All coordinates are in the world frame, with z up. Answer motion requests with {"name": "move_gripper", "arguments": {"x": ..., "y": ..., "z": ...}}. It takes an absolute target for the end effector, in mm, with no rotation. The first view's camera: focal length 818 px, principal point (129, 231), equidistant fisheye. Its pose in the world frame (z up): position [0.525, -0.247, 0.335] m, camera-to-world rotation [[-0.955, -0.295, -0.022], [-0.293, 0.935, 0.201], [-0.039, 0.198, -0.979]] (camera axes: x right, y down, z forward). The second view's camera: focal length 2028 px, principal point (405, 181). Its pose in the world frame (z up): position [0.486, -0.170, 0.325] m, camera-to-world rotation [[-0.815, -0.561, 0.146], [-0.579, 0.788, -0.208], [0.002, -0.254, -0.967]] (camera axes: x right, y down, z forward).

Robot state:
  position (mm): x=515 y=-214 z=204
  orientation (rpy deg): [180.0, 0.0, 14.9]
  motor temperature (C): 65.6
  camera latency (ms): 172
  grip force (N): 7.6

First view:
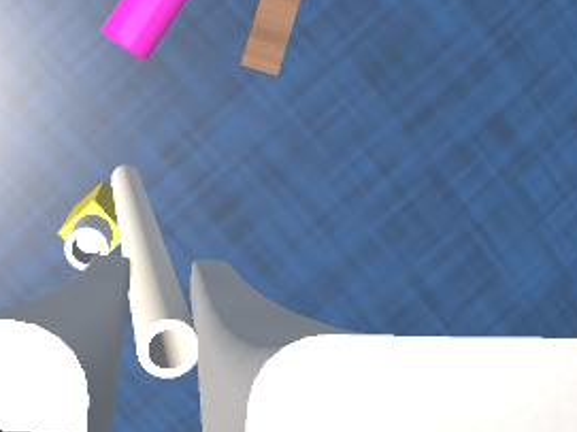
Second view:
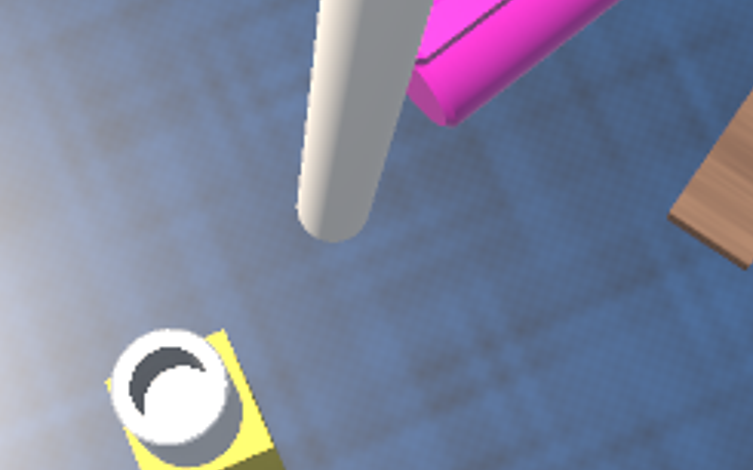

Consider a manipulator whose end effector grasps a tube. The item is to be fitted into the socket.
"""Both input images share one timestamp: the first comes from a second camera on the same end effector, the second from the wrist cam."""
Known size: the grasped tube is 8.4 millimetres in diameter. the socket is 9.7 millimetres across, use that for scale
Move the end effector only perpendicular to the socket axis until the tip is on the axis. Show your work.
Now at x=515 y=-214 z=204
Move by x=5 y=27 z=0
x: 515 + 5 = 520
y: -214 + 27 = -187
z: 204 + 0 = 204
Answer: {"name": "move_gripper", "arguments": {"x": 520, "y": -187, "z": 204}}
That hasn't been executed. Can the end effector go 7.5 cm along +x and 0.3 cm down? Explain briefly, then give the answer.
Now at x=515 y=-214 z=204
Move by x=75 y=0 z=-3
x: 515 + 75 = 590
y: -214 + 0 = -214
z: 204 - 3 = 201
Answer: {"name": "move_gripper", "arguments": {"x": 590, "y": -214, "z": 201}}
